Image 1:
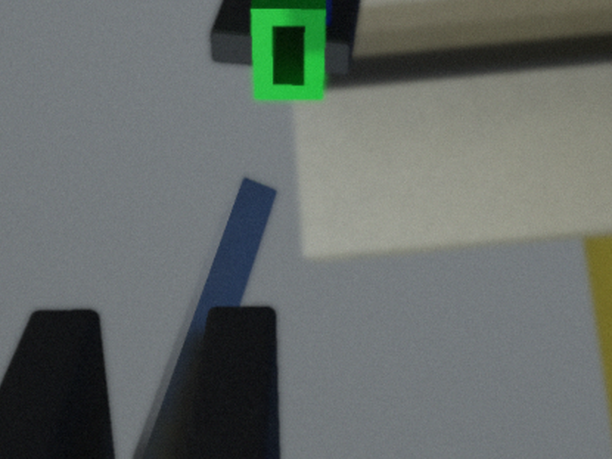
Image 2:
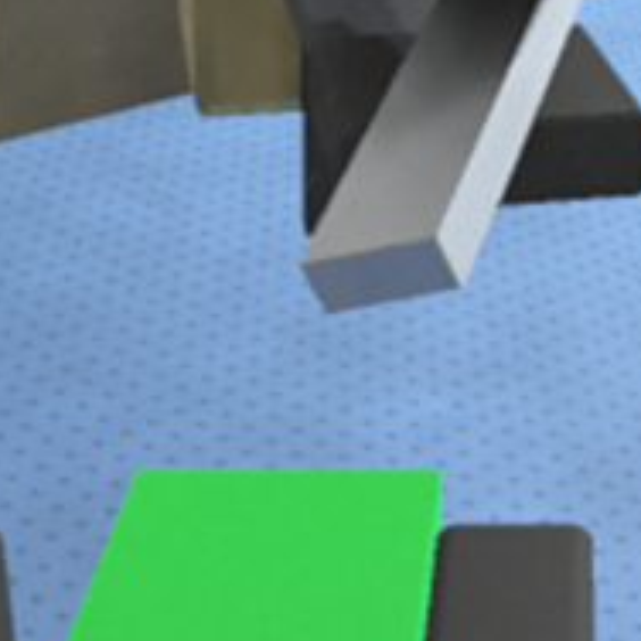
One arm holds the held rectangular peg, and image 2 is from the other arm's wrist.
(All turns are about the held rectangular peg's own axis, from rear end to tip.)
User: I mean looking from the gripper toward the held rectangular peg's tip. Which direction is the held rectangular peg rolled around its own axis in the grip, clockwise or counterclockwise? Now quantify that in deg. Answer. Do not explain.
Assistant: Clockwise, 20 deg
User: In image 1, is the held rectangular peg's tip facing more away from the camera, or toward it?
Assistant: Away
